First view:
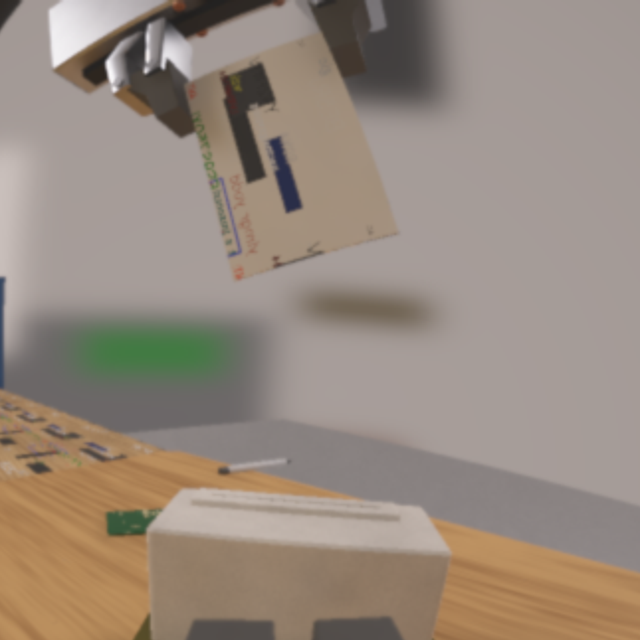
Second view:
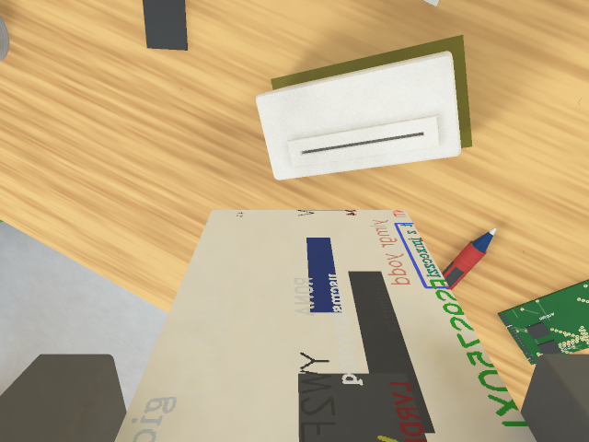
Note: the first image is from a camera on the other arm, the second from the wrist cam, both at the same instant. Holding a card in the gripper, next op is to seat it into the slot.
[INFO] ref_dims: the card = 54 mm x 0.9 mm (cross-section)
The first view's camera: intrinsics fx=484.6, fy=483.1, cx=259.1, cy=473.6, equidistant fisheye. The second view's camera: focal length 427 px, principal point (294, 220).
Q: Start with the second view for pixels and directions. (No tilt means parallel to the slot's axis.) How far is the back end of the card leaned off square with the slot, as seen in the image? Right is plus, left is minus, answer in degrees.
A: 18°

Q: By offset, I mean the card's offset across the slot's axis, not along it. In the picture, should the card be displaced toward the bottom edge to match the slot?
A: No

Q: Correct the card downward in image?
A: No

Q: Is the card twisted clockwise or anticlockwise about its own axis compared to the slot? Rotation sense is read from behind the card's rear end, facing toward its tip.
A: Clockwise

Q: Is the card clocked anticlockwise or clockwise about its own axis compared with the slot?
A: Clockwise

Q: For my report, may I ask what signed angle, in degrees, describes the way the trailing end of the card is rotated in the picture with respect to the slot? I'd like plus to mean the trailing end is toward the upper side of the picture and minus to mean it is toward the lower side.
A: -3°

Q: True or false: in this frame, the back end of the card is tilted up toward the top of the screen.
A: False
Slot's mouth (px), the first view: (296, 501)
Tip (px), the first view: (313, 256)
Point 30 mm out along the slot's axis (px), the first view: (303, 408)
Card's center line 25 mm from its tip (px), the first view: (293, 187)
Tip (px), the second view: (308, 211)
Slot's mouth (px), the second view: (359, 143)
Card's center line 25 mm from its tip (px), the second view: (312, 257)
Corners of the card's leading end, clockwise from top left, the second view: (217, 209), (400, 209), (400, 212), (217, 212)
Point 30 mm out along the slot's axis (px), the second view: (344, 161)
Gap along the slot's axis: 77 mm
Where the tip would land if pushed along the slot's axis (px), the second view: (359, 149)
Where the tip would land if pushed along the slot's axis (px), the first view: (297, 499)

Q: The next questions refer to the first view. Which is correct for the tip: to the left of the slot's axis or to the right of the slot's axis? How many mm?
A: 0 mm
